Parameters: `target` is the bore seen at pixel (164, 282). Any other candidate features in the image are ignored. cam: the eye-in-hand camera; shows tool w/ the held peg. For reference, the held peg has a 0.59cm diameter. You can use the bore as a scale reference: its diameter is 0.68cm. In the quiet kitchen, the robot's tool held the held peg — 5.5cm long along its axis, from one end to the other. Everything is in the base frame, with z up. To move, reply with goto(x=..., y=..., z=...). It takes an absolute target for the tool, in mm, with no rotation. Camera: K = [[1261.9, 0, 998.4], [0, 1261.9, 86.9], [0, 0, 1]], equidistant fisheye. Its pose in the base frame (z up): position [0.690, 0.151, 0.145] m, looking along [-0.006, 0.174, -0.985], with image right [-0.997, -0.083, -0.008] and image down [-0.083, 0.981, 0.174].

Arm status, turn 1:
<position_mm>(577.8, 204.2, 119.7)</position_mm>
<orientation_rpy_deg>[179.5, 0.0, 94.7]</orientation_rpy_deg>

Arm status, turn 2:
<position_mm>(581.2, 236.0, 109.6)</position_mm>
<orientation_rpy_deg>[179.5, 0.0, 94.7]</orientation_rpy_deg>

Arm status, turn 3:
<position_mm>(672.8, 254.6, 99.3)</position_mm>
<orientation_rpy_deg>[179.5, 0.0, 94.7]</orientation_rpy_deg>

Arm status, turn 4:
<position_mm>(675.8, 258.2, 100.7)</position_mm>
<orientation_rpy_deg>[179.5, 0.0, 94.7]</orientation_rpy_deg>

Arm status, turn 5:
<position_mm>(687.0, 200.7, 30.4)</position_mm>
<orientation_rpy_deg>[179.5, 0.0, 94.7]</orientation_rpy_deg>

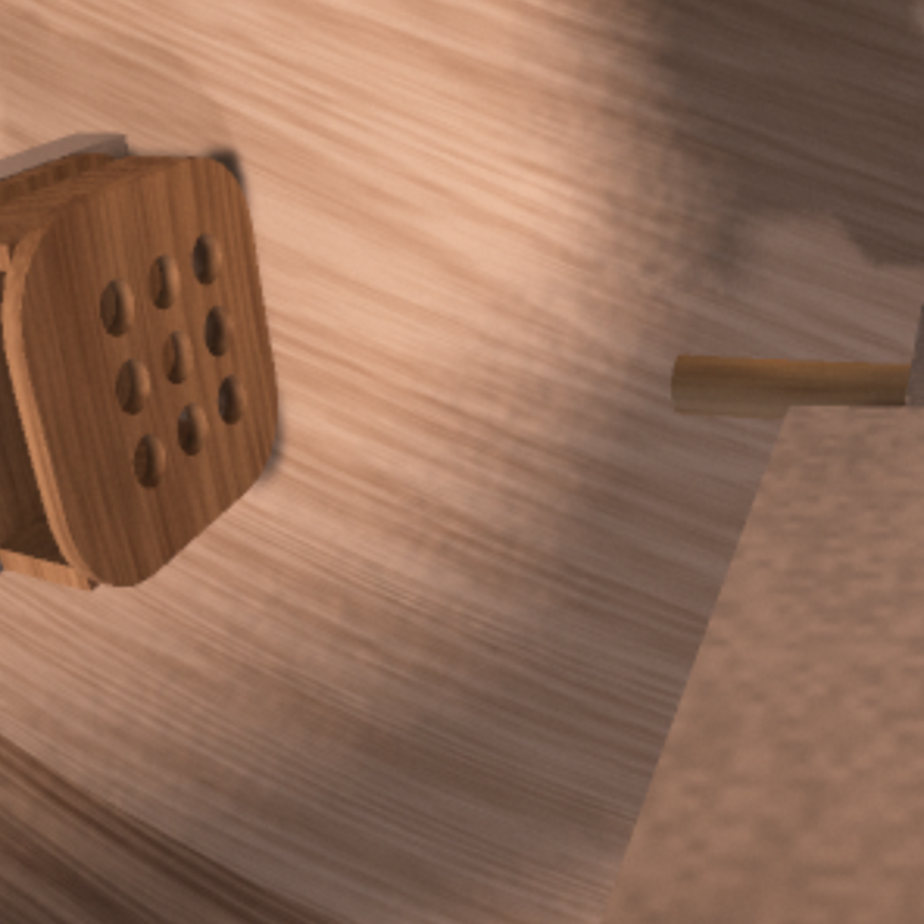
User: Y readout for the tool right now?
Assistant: 200.7 mm

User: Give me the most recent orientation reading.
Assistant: [179.5, 0.0, 94.7]
